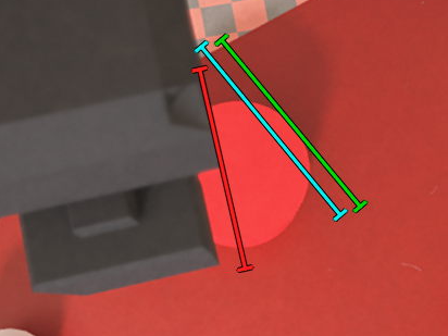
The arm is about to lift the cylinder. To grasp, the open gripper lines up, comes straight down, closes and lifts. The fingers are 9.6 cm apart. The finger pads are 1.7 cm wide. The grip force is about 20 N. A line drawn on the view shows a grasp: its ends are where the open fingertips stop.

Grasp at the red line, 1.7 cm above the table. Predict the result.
It's held firmly, and lifts cleanly.
